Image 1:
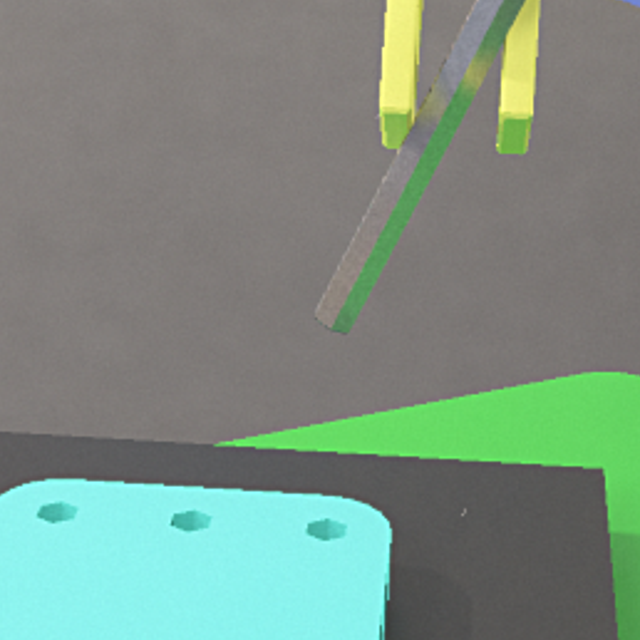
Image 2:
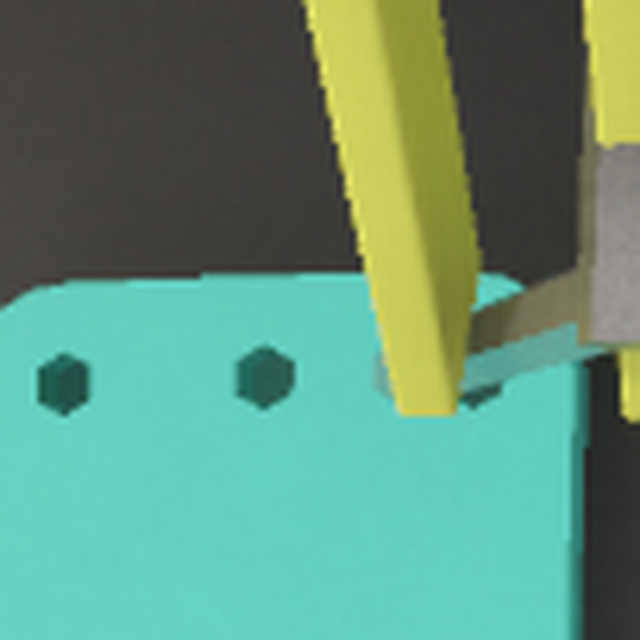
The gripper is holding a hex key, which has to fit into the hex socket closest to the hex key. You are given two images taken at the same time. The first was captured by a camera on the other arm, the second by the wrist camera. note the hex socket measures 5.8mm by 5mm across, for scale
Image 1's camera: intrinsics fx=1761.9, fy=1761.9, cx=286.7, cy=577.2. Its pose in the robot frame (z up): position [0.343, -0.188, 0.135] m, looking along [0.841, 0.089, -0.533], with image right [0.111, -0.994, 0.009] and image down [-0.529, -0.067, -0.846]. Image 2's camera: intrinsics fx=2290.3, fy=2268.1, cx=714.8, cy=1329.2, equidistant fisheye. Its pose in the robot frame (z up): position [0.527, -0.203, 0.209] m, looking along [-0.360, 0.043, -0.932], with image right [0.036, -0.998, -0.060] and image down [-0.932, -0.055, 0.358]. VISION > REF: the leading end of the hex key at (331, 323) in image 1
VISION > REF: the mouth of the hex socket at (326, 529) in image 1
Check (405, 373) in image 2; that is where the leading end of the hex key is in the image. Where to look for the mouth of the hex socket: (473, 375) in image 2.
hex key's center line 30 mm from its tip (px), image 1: (449, 96)
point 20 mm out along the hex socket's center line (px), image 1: (329, 388)
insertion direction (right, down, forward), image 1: [-0.01, 0.85, 0.53]
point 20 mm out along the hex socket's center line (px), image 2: (428, 362)
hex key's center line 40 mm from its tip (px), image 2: (582, 311)
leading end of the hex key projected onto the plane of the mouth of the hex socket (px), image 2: (473, 390)
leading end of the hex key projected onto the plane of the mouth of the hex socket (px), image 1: (326, 534)
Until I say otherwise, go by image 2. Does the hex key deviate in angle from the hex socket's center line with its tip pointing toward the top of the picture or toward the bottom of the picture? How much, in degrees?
down, 1°
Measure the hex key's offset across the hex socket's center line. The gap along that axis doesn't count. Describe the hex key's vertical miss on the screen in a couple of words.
Too far down
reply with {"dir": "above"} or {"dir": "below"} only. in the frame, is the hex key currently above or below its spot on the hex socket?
{"dir": "below"}
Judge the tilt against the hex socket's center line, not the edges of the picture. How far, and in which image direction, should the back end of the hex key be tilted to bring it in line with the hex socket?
25° to the left
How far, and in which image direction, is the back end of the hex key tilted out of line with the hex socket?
25° to the right
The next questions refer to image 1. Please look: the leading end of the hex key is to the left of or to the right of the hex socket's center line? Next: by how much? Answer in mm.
0.0 mm
